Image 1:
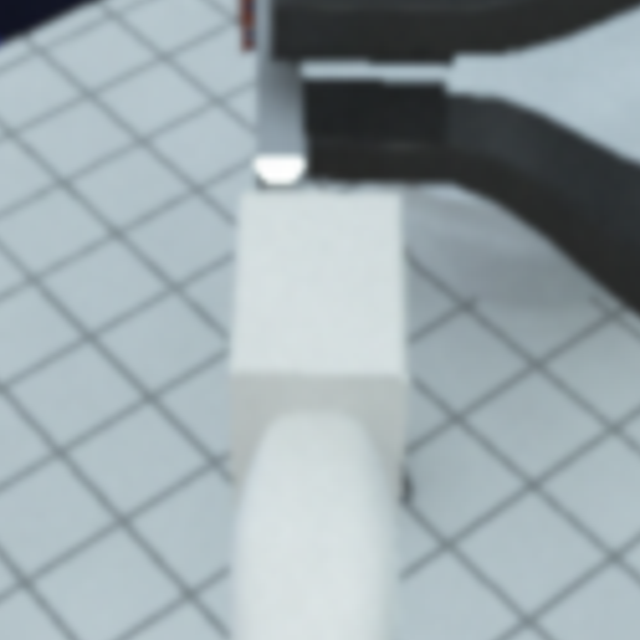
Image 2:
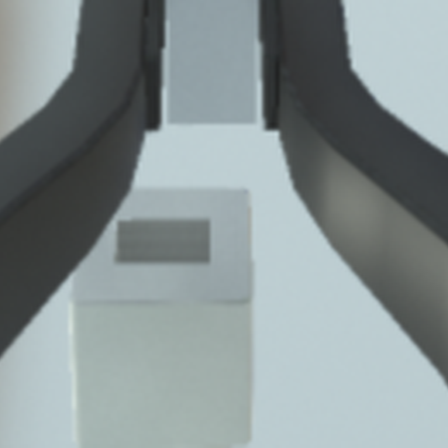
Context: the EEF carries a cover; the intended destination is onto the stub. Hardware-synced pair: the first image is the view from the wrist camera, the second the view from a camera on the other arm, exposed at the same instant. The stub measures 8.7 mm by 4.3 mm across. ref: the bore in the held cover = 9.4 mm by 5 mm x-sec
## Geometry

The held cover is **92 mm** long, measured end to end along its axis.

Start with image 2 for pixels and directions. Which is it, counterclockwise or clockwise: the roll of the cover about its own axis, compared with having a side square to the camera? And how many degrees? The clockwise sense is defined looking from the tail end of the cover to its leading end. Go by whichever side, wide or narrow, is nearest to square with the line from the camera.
3° counterclockwise
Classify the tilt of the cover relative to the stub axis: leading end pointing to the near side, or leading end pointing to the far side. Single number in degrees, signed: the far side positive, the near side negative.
-2
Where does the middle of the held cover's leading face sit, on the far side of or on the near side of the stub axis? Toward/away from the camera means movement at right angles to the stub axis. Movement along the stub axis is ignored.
near side
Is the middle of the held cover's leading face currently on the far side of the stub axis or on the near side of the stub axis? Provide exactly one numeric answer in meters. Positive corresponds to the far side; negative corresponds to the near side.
-0.0033
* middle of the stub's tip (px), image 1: (279, 204)
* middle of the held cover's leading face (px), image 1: (320, 264)
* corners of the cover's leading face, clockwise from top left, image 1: (239, 188), (404, 192), (396, 334), (242, 331)
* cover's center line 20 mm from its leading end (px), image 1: (317, 460)
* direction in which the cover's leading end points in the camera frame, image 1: [0.01, -0.69, 0.73]
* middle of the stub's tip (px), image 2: (212, 116)
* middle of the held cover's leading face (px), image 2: (162, 241)
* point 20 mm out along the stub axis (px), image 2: (212, 277)
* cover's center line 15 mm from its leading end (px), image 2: (164, 354)
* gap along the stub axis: 0.0117 m
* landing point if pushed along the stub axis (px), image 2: (161, 143)
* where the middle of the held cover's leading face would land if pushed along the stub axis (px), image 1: (317, 164)
